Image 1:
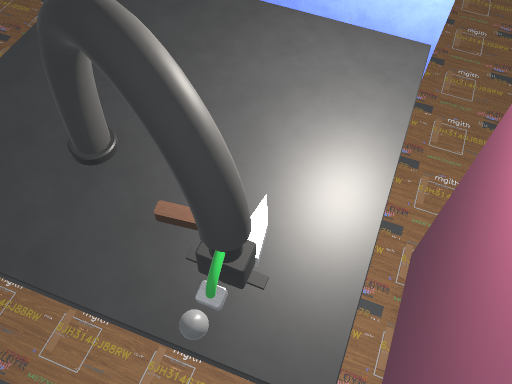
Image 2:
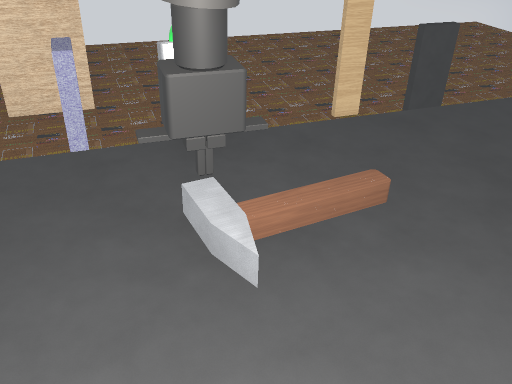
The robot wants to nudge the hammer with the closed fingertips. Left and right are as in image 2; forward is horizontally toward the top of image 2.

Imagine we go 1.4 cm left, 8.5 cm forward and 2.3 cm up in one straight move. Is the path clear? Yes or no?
No
